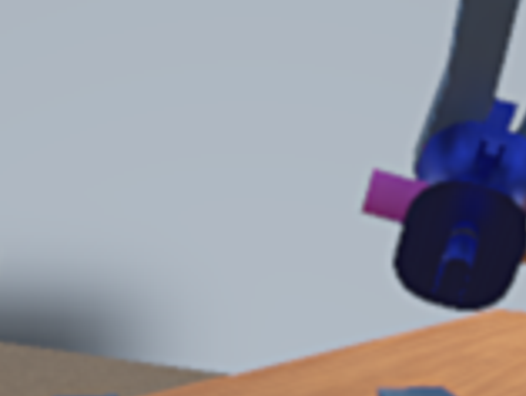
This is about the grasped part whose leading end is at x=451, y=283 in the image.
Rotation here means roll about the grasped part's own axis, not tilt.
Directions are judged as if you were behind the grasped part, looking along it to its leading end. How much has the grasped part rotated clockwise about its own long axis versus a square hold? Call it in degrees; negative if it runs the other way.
11

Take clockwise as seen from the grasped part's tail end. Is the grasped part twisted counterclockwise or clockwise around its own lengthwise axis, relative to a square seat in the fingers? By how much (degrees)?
Clockwise, 11°

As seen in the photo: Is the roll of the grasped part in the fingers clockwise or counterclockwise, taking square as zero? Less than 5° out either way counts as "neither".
Counterclockwise
